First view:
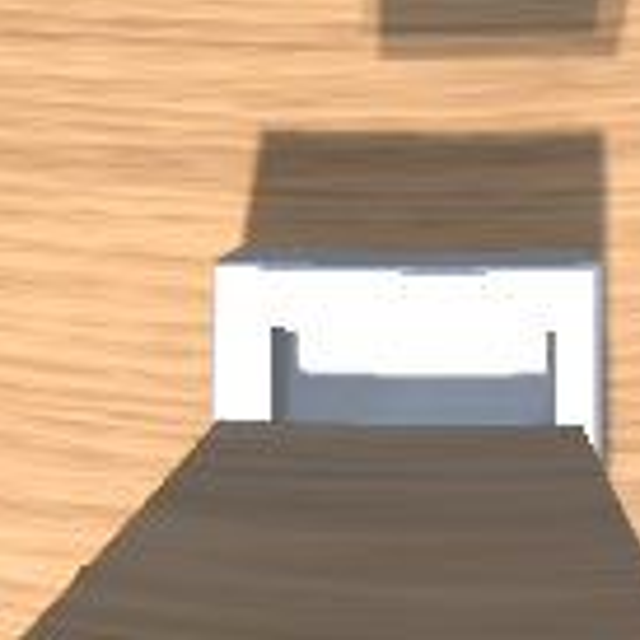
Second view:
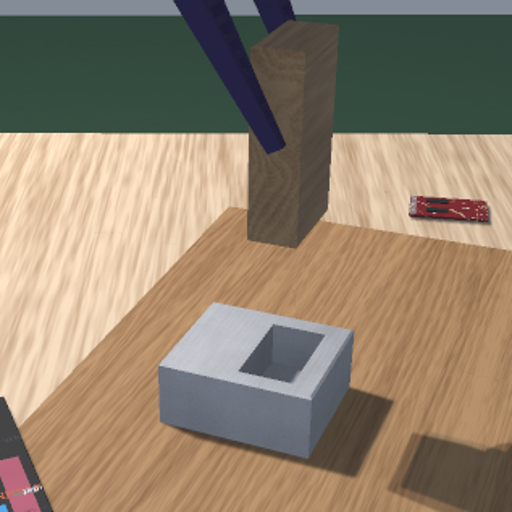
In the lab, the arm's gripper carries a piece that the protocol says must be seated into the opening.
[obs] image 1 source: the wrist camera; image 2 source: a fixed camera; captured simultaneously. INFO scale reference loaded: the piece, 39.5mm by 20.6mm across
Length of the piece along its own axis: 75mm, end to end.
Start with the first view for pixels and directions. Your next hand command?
It's lined up and straight, so push it straight in.
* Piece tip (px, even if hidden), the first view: [399, 506]
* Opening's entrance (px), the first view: [412, 405]
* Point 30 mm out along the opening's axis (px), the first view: [407, 448]
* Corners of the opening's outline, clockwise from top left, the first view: [271, 327], [554, 330], [555, 475], [271, 472]
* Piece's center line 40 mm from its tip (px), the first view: [382, 632]
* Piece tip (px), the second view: [288, 225]
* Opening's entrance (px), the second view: [282, 352]
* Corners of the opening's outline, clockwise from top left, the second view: [273, 324], [325, 334], [293, 383], [237, 371]
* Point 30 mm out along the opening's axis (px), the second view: [285, 291]
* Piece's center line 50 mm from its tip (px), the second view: [293, 103]
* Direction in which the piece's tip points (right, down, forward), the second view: [0.02, 0.84, 0.54]
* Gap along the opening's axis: 0.0600 m
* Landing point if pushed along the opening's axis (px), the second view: [283, 352]
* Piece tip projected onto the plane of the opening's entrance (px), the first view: [412, 404]
